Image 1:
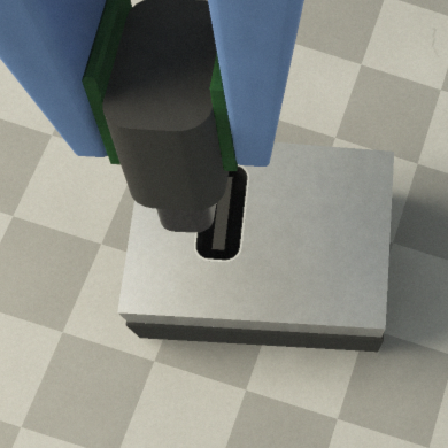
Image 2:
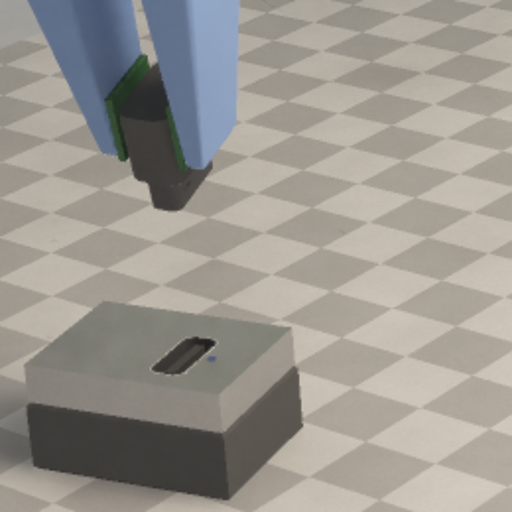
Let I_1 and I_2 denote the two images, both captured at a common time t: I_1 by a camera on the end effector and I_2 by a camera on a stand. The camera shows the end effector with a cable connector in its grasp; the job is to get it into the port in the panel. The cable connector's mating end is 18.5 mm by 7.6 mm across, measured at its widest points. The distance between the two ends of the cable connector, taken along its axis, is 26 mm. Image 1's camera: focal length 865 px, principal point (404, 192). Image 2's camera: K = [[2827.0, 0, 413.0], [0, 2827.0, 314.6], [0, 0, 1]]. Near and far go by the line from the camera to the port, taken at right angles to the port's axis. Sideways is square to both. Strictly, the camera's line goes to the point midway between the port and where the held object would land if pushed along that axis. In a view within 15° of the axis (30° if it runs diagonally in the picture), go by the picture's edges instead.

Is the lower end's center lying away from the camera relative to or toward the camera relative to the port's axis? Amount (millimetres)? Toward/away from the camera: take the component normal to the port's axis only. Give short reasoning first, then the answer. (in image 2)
Image 2: lower end at (183, 186), port at (184, 355)
Image 1: lower end at (194, 179), port at (222, 211)
Let g be the gap along the axis, d the offset away from image 2's camera, and s the offset to the right in image 2
s ≈ 3.3 mm
In image 2 it looks 37.0 mm out along the axis: 0.91 g + 0.42 d = 37.0
In image 1 it looks 5.6 mm out along the axis: 0.32 g - 0.94 d - 0.13 s = 5.6
Solving: g = 37.7 mm, d = 6.4 mm
So: 6.4 mm away
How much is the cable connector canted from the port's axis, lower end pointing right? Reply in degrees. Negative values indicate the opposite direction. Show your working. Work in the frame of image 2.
Lower end at (183, 186)
20 mm back along its center line: (166, 112)
If it were straight, that would be at (175, 100)
The difference has a component of 9.3 px left
At about 4.65 px/mm, that's 9.3 / 4.65 = 2.0 mm
Its rear end leans asin(2.0 / 20) = 6° that way, so its lower end points right
So: 6
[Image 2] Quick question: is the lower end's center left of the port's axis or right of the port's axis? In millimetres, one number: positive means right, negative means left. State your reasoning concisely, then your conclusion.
Lower end at (183, 186), port at (184, 355)
Gap along the axis ≈ 37.9 mm
Pushed straight in, it lands at (198, 342)
Its miss has a component of 15.0 px right
Scale that way ≈ 4.48 px/mm
Offset = 15.0 / 4.48 = 3.3 mm
So: 3.3
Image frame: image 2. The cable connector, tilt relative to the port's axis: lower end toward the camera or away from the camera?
Away
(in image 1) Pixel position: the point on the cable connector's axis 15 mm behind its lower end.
(180, 115)
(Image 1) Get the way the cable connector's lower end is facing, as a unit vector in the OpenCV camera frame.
[-0.07, 0.56, 0.82]
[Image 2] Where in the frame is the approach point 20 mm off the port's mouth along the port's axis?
(176, 273)
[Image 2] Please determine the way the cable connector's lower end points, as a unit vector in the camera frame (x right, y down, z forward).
[0.12, 0.77, 0.63]
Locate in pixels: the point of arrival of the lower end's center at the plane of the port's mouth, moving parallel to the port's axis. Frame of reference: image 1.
(219, 247)
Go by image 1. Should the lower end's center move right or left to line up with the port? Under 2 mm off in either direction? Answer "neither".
Right
